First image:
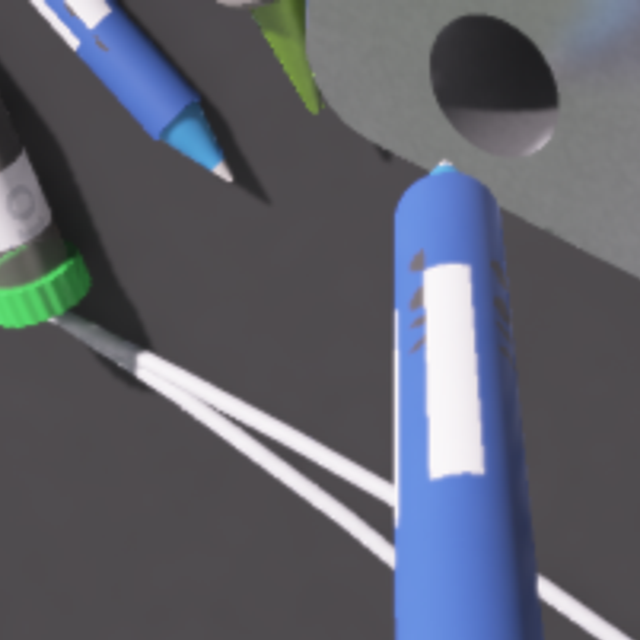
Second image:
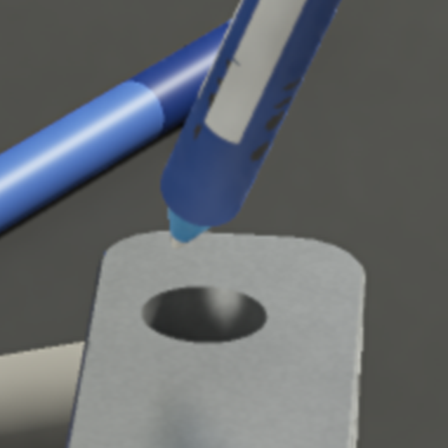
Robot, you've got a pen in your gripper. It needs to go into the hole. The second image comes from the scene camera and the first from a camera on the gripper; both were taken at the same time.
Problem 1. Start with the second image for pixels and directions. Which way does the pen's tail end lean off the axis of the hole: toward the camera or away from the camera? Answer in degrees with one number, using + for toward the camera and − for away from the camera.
+32

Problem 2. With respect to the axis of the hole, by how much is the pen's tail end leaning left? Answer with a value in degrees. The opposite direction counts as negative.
-13

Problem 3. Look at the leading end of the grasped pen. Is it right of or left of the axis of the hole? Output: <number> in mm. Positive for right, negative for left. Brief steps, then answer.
Leading end at [176, 245], hole at [204, 314]
Gap along the axis ≈ 7.8 mm
Pushed straight in, it lands at [173, 314]
Its miss has a component of 30.2 px left
Scale that way ≈ 9.85 px/mm
Offset = 30.2 / 9.85 = 3.1 mm
=> -3.1
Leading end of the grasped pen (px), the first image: [444, 165]
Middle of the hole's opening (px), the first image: [493, 87]
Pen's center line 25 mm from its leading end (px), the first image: [452, 310]
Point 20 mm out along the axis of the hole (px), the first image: [364, 208]
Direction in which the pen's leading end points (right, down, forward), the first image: [0.00, -0.67, 0.74]
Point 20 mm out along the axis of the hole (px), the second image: [210, 135]
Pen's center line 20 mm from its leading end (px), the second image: [225, 140]
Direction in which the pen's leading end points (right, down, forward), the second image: [-0.21, 0.46, 0.86]
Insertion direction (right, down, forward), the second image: [-0.02, 0.87, 0.49]
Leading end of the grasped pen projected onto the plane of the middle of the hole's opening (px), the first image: [492, 120]
